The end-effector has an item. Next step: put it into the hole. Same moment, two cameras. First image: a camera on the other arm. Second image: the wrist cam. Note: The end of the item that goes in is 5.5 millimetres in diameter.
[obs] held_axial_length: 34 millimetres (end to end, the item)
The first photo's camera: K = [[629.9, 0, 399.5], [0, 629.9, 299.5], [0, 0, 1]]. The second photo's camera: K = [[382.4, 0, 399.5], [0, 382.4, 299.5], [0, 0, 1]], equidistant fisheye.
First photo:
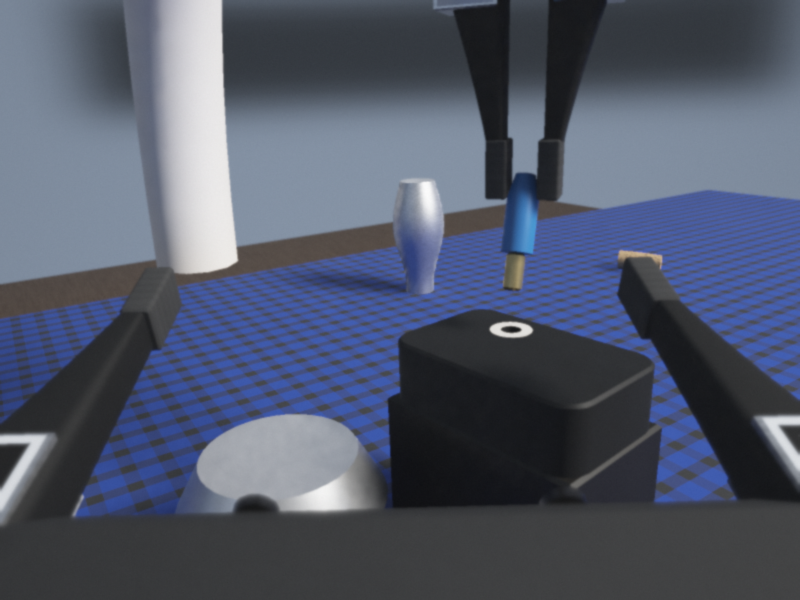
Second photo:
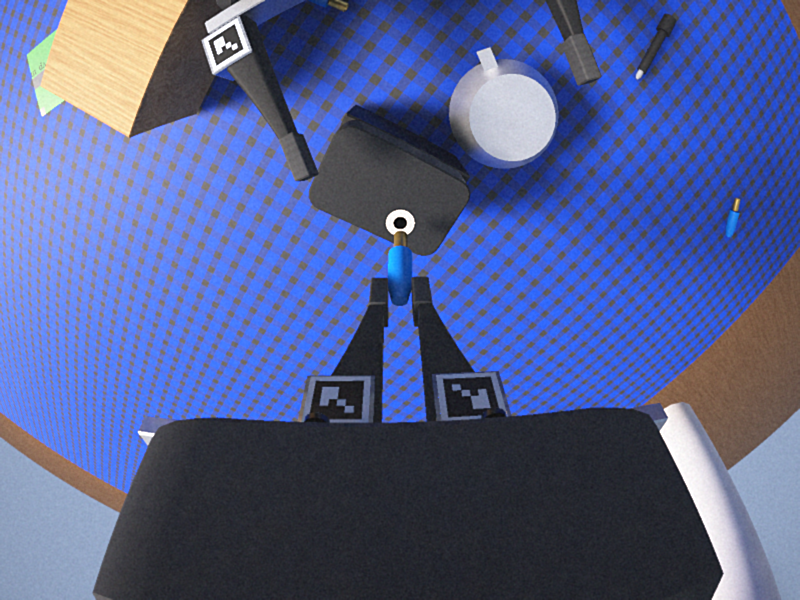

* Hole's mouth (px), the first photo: x=511, y=329
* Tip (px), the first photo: x=511, y=290
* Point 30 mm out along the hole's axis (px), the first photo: x=513, y=228
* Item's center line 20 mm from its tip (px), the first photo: x=520, y=221
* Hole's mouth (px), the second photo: x=400, y=223
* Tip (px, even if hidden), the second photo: x=400, y=233
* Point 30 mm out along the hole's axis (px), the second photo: x=401, y=254
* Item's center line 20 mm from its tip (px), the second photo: x=400, y=271
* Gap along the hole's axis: 12 mm
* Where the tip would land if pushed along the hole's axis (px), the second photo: x=400, y=222
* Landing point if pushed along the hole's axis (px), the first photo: x=510, y=329
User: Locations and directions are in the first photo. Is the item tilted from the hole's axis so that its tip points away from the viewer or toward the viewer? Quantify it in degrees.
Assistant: Toward, 20 deg
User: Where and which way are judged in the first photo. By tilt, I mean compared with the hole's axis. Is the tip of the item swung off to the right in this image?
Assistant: No.
